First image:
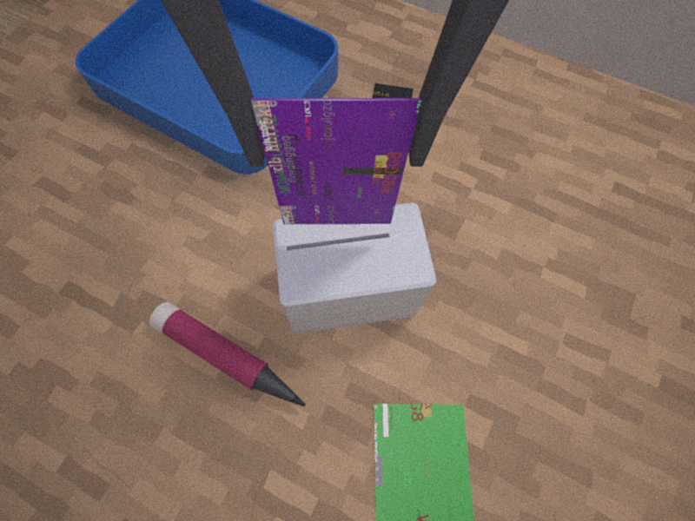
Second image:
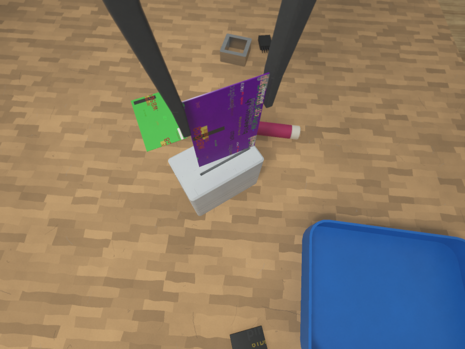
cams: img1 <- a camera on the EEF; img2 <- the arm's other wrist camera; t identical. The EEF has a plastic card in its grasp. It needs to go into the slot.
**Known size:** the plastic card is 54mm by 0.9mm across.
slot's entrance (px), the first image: (338, 241)
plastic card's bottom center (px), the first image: (337, 223)
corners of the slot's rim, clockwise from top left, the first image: (285, 245), (388, 232), (389, 236), (286, 250)
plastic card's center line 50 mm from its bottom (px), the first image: (336, 165)
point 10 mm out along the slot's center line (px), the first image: (338, 233)
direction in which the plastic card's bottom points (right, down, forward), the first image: [-0.02, 0.38, 0.92]
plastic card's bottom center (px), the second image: (227, 155)
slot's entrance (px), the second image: (225, 160)
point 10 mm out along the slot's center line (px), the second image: (225, 156)
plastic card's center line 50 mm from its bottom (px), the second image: (227, 123)
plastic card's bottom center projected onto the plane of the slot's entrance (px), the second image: (227, 162)
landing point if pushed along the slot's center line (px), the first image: (337, 236)

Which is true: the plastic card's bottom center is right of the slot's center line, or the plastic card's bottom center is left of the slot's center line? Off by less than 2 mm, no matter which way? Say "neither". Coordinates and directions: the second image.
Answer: neither

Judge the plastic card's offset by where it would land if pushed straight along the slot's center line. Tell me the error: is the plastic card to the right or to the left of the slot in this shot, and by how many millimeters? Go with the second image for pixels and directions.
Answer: To the right, 1.4 millimeters

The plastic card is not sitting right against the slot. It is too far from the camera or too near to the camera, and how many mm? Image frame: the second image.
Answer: Too near to the camera, by 2.4 mm.

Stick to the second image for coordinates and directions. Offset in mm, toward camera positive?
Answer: 2.4 mm

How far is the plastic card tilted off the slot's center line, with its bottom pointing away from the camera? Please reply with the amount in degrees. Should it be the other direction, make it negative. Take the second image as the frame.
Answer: 0

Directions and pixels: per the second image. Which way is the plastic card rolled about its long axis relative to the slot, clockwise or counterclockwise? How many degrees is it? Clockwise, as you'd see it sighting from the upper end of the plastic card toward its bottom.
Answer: clockwise, 8°

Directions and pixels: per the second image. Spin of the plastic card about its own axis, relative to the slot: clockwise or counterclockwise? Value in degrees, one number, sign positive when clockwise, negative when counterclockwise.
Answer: 8
